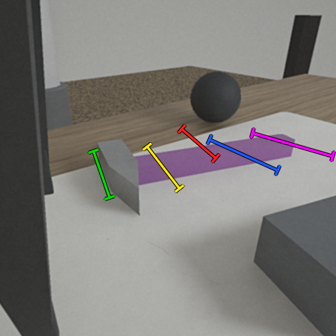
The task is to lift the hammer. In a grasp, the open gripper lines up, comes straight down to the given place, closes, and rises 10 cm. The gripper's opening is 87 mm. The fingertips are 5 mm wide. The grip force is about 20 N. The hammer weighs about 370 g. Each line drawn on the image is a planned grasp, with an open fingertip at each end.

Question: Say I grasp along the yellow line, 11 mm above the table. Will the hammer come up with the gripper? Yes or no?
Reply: Yes
